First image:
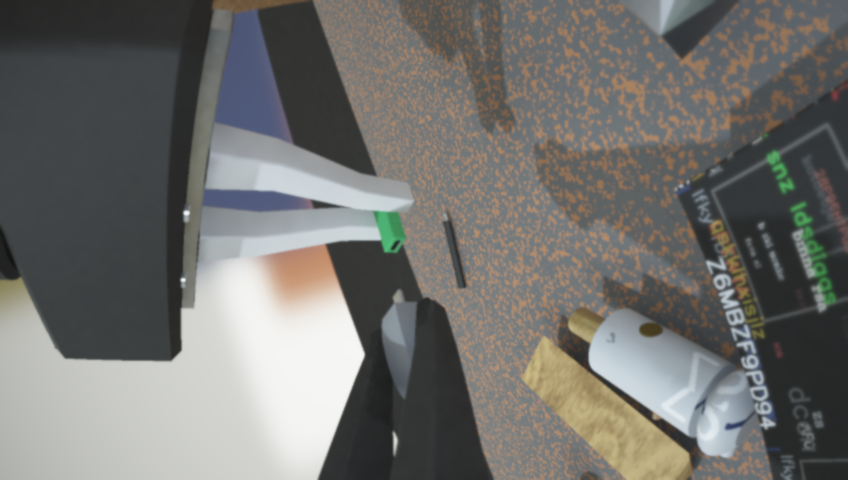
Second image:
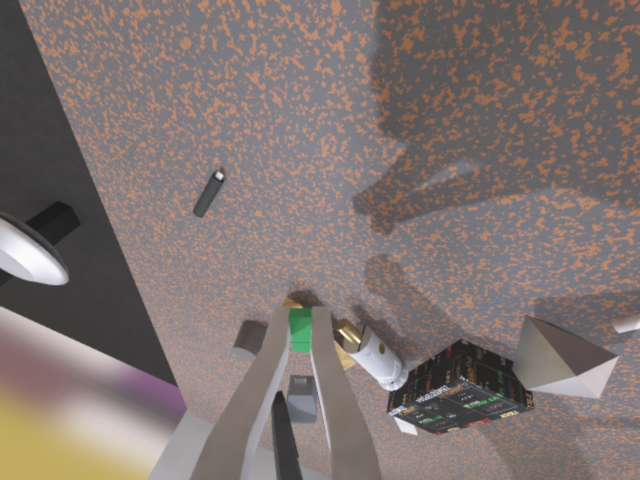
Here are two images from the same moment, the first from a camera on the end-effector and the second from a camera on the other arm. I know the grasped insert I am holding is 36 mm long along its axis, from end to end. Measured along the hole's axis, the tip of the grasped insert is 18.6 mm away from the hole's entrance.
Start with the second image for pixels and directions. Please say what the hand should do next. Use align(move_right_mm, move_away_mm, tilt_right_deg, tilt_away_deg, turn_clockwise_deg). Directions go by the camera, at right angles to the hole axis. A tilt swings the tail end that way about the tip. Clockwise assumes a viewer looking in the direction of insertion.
align(2.8, 3.2, 0, 0, 0)

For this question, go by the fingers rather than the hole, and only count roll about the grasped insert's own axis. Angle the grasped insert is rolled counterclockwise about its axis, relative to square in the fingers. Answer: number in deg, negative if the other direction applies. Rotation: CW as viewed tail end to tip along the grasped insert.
23

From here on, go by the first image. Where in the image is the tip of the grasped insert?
(397, 293)

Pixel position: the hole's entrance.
(395, 245)

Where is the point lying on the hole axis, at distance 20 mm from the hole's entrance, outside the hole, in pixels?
(410, 293)

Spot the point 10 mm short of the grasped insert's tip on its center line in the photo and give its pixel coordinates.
(405, 319)

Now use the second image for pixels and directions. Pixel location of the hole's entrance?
(303, 347)

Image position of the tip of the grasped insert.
(300, 377)

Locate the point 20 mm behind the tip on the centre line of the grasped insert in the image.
(302, 398)

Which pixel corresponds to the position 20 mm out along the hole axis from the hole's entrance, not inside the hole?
(305, 372)

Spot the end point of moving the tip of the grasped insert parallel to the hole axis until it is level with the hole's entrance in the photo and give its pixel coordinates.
(297, 354)

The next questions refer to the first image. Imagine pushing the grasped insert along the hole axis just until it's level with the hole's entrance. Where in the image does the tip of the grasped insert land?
(384, 248)
